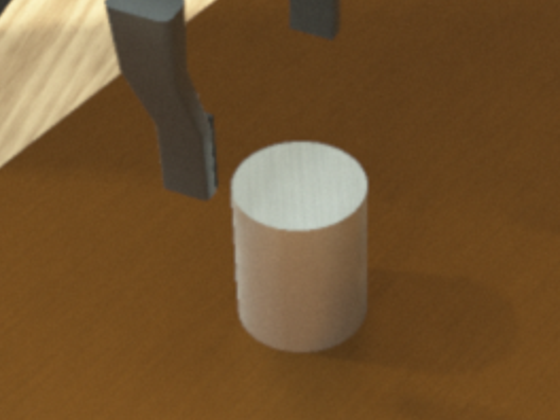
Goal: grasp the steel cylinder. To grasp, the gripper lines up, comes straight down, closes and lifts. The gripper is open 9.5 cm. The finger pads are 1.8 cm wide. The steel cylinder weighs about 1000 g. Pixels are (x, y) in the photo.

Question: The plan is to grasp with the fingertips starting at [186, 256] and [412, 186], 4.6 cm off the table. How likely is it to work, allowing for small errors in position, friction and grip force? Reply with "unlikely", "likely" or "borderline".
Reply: likely
